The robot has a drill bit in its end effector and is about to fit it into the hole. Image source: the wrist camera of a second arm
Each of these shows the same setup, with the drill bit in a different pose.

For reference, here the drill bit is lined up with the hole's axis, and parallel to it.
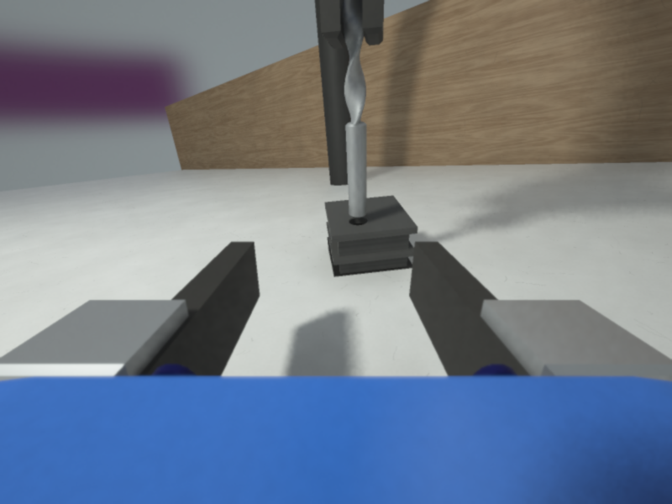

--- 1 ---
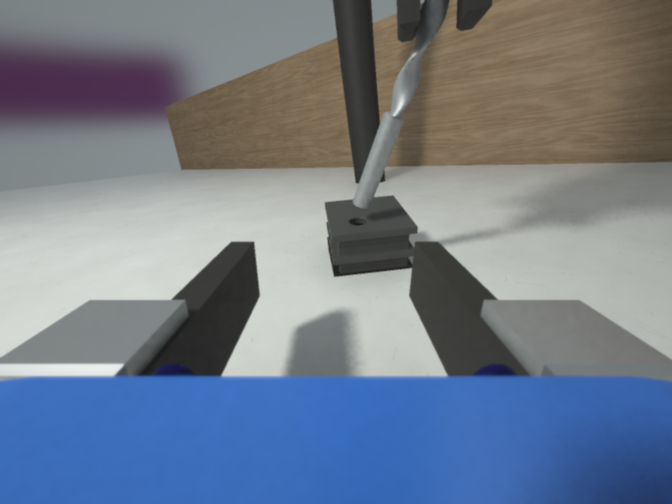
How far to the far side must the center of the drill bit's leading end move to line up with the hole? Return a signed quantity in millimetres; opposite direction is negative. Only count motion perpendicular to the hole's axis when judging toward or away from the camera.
+0.2
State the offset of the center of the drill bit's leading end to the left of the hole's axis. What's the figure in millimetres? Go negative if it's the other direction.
-1.5
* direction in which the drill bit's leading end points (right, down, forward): [-0.28, 0.77, 0.58]
